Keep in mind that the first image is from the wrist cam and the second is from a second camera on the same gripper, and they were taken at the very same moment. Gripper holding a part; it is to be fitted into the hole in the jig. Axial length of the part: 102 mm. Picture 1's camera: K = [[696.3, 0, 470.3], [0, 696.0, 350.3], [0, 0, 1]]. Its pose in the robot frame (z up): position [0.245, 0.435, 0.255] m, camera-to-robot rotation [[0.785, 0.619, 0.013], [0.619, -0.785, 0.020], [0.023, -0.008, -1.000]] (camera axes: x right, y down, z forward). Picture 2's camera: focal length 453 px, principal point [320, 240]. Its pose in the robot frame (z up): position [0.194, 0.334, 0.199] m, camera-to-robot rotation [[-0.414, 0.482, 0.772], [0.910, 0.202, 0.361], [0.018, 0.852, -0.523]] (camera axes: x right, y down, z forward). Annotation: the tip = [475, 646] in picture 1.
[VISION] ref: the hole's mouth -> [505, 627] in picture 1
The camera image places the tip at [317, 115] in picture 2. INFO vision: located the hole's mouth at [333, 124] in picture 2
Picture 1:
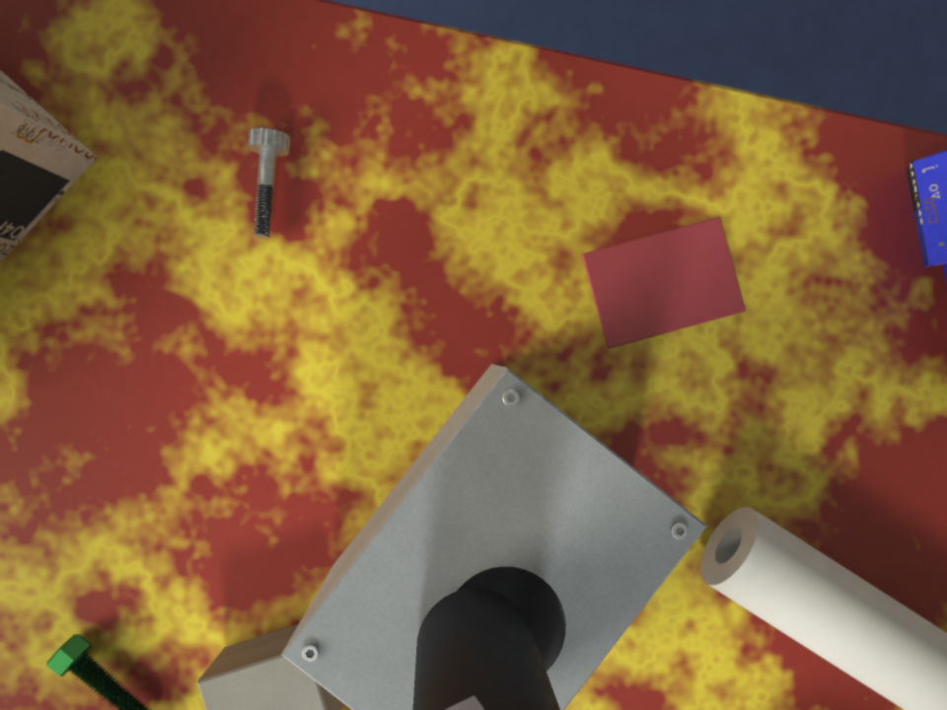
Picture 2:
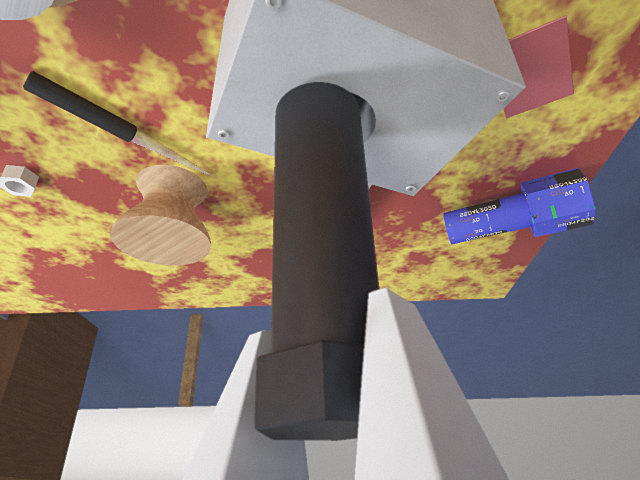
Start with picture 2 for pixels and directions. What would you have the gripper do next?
Shift the part 5 mm right and 7 mm away from the camera. Then slide it straight in.
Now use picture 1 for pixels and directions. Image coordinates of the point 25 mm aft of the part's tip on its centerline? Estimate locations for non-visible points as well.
[481, 693]
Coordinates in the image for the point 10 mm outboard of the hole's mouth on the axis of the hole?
[508, 643]
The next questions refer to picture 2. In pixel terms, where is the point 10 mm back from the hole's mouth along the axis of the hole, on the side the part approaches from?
[333, 144]
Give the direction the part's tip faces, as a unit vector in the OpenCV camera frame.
[-0.04, -0.87, 0.50]
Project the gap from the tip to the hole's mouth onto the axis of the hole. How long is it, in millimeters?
3 mm
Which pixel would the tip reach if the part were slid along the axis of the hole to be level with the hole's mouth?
[317, 110]
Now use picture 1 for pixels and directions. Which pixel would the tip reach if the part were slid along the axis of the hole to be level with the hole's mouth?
[474, 642]
